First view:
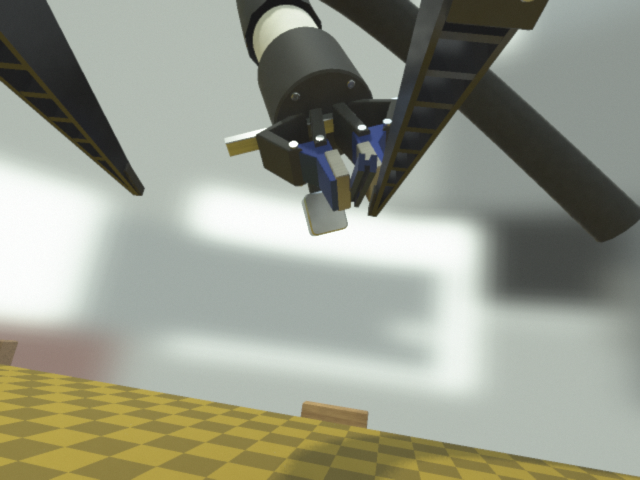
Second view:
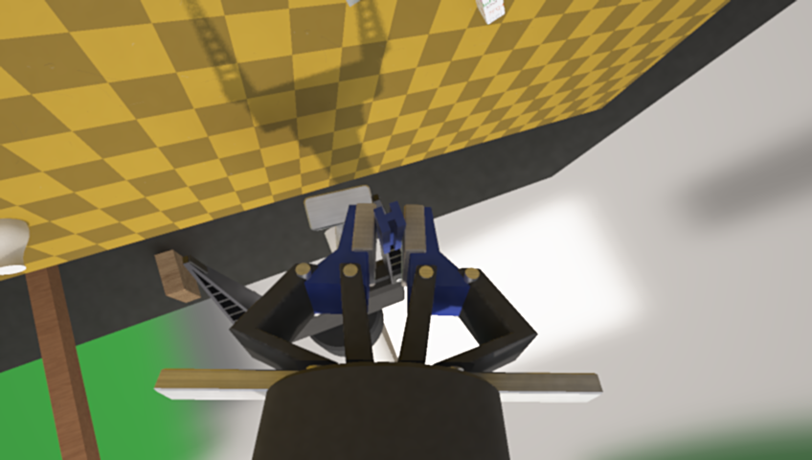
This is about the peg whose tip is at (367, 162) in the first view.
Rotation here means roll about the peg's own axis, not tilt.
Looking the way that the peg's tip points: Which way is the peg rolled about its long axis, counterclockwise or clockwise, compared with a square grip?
Counterclockwise

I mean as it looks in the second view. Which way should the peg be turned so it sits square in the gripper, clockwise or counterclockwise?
Clockwise

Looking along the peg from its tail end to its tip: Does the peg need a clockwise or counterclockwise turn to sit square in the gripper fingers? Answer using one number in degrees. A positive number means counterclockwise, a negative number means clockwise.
-22
